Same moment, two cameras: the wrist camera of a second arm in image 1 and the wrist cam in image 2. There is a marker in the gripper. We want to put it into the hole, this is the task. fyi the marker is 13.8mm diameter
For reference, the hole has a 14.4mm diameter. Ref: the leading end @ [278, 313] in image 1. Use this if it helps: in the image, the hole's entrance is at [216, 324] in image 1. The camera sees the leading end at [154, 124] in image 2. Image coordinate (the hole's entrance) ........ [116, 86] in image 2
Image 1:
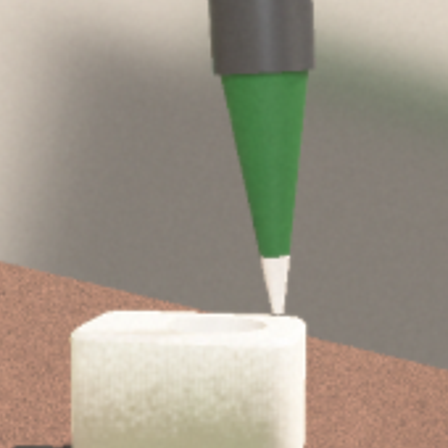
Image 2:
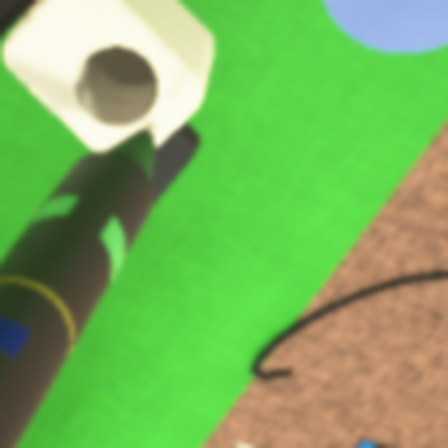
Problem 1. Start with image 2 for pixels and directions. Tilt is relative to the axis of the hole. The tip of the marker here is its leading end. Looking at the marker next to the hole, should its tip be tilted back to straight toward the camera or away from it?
Its tip should be tilted back away from the camera.
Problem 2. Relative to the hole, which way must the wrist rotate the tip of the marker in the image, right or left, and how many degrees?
Left, 5 degrees
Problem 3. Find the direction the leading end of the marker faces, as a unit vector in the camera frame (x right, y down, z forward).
[0.28, -0.41, 0.87]
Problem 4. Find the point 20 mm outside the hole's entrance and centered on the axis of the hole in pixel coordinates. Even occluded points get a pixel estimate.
[101, 121]
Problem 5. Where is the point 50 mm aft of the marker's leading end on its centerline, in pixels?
[81, 235]
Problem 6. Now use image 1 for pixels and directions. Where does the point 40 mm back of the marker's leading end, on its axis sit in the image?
[261, 18]
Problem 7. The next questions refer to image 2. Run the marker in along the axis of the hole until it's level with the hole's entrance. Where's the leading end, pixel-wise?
[155, 121]
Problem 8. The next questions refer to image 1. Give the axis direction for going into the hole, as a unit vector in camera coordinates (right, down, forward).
[-0.02, 0.99, 0.16]
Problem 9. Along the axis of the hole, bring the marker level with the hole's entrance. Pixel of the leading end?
[277, 326]
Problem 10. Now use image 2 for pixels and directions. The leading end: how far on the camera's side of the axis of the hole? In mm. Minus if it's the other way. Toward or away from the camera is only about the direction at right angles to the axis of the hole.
-3.2
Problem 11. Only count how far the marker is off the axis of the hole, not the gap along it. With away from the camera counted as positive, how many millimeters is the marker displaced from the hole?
3.2 mm
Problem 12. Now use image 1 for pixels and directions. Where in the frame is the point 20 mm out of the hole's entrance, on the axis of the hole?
[217, 182]
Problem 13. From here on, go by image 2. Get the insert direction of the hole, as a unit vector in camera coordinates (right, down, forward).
[0.18, -0.40, 0.90]
